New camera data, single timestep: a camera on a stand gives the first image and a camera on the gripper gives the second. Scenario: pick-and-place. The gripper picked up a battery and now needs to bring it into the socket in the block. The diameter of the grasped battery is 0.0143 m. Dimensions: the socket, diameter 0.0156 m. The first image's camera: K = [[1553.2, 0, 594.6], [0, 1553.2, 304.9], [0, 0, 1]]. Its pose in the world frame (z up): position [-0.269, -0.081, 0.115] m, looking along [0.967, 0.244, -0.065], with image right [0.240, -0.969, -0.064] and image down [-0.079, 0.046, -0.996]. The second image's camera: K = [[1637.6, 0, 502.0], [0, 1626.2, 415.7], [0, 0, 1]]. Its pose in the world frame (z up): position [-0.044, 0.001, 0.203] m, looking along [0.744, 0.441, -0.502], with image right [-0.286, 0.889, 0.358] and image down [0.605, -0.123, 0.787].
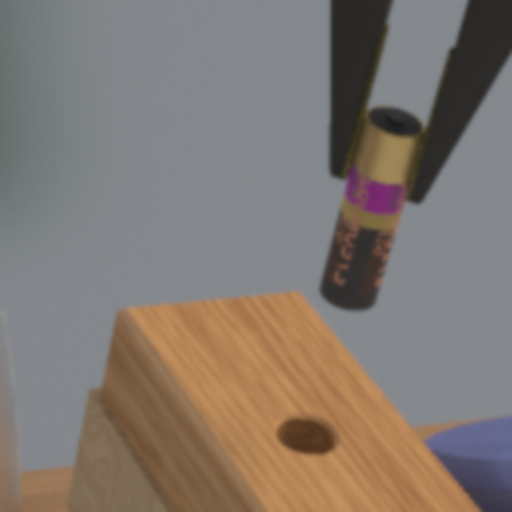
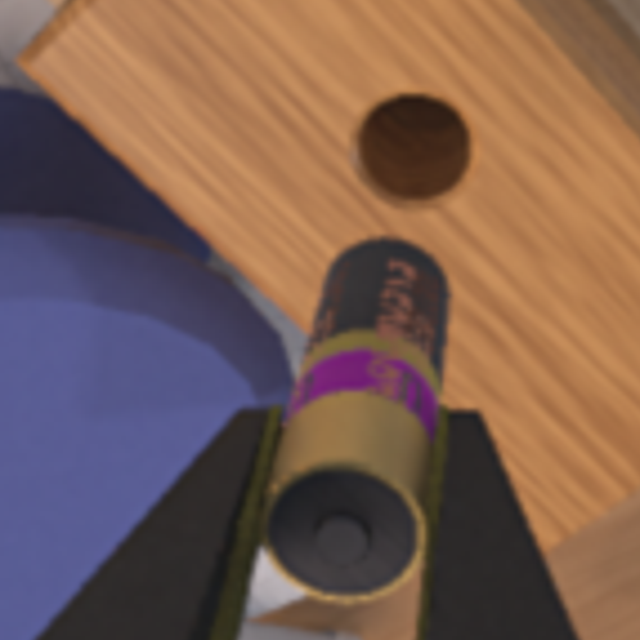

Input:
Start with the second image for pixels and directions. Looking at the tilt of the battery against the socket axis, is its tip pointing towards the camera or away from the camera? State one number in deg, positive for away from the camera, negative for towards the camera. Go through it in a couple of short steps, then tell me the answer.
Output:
Tip at [386, 294]
50 mm back along its center line: [343, 535]
If it were straight, that would be at [342, 556]
The difference has a component of 21.0 px towards the camera
At about 9.54 px/mm, that's 21.0 / 9.54 = 2.2 mm
Its back end leans asin(2.2 / 50) = 3° that way, so its tip points away from the camera
Answer: 3
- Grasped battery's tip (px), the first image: [347, 295]
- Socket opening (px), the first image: [307, 433]
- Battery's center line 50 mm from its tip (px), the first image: [395, 120]
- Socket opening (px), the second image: [414, 150]
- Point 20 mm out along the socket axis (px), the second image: [404, 210]
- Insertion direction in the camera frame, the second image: [0.01, -0.51, 0.86]
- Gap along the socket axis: 44.0 mm
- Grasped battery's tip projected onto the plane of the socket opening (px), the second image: [411, 148]
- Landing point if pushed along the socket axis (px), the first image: [308, 434]

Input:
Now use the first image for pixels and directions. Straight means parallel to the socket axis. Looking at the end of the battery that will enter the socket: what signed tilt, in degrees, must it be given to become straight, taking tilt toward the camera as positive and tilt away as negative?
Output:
3°

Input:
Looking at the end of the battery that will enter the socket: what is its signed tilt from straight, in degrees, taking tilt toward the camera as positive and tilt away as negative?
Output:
-3°
